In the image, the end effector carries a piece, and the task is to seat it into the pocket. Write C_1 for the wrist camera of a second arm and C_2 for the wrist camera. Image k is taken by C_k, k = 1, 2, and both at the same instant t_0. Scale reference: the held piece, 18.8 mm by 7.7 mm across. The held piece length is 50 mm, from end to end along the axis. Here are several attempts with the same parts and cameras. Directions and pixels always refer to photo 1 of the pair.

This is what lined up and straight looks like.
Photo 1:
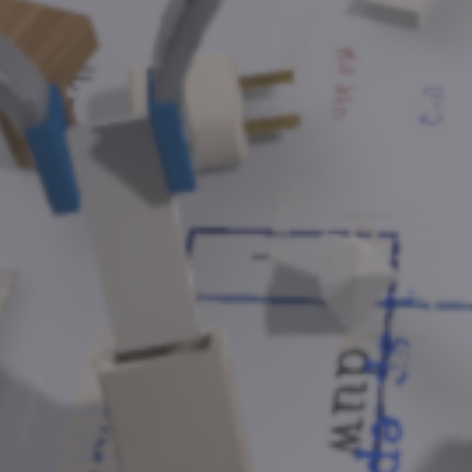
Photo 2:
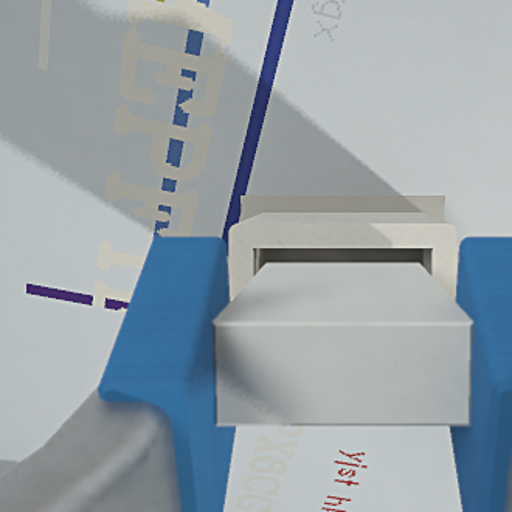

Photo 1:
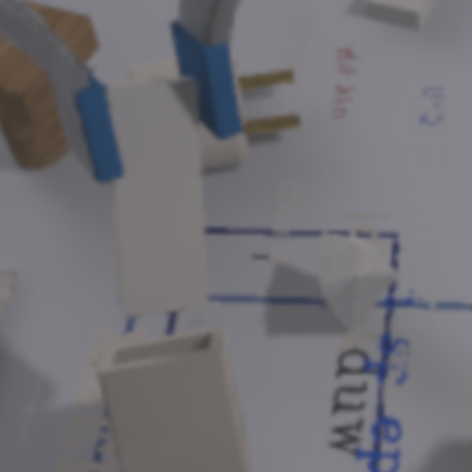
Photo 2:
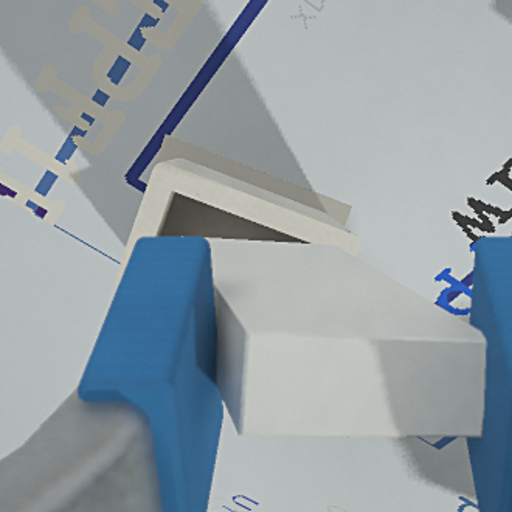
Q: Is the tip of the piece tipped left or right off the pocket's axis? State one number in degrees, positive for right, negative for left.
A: -8
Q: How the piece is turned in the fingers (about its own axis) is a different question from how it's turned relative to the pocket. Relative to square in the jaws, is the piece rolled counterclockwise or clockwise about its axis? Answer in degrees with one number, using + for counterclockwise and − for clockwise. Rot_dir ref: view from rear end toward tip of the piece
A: -5
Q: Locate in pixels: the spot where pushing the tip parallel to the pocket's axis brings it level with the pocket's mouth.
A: (171, 346)
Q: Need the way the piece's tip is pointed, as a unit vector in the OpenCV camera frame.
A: [0.02, 0.96, 0.27]
